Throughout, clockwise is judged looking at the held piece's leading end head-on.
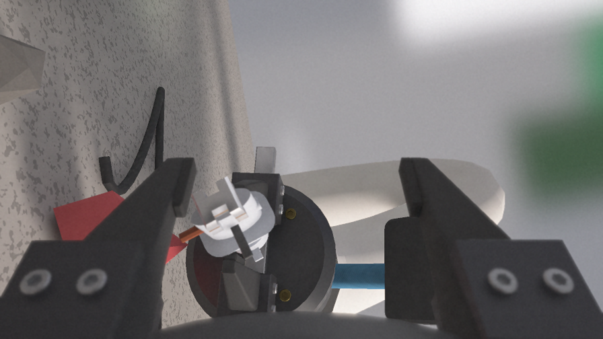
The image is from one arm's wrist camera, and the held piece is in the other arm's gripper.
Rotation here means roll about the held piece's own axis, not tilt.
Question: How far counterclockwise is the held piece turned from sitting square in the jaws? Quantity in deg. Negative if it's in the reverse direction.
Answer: 31

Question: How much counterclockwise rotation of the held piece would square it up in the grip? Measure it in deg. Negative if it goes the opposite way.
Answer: -31
